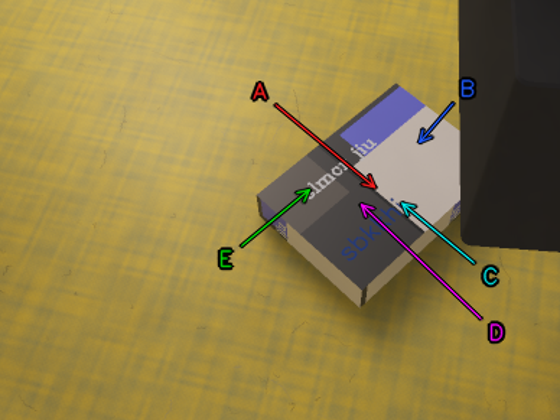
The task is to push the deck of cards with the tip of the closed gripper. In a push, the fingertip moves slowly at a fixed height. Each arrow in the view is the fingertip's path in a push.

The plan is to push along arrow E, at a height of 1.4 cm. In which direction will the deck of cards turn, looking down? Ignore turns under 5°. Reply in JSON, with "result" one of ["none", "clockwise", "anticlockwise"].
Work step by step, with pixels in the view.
The push goes from [241, 245] to [309, 189].
In the view, it goes mostly right.
The center of mass is at [379, 189]. Projected to the push's height, it's at [379, 183].
The push's line passes above the center of mass.
Pushing right, above the center of mass, turns it clockwise.
Answer: {"result": "clockwise"}
